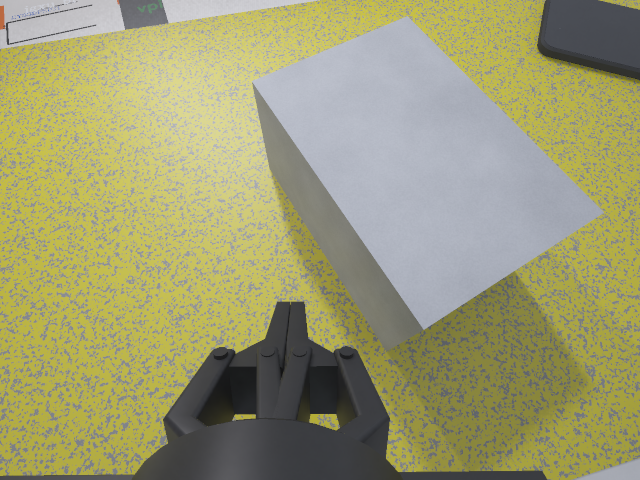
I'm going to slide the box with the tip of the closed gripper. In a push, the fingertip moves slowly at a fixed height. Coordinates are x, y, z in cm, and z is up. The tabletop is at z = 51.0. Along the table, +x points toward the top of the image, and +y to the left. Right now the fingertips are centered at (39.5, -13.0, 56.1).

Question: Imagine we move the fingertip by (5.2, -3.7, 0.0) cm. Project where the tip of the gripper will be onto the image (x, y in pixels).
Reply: (372, 213)

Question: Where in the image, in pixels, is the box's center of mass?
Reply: (396, 185)

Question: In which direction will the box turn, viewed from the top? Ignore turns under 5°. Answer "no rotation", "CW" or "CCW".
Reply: no rotation

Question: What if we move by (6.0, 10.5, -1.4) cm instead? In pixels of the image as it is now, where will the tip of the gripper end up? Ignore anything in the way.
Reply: (93, 209)
